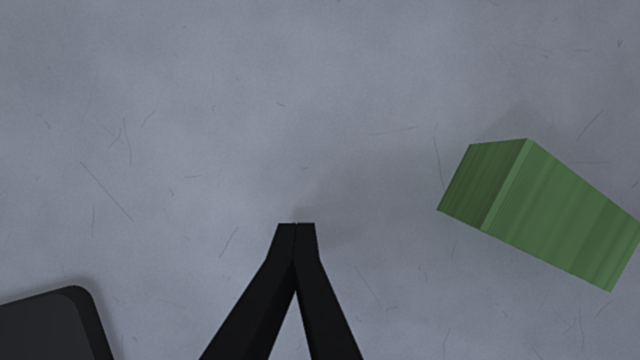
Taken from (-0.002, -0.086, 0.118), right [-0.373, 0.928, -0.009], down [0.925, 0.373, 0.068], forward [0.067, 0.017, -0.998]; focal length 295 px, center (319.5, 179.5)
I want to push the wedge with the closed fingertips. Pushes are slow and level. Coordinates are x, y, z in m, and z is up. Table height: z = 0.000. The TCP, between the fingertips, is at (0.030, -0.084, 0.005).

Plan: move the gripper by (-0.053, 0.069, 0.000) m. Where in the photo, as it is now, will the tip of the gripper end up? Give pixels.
(517, 180)

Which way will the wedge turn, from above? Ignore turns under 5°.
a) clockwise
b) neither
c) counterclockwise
a
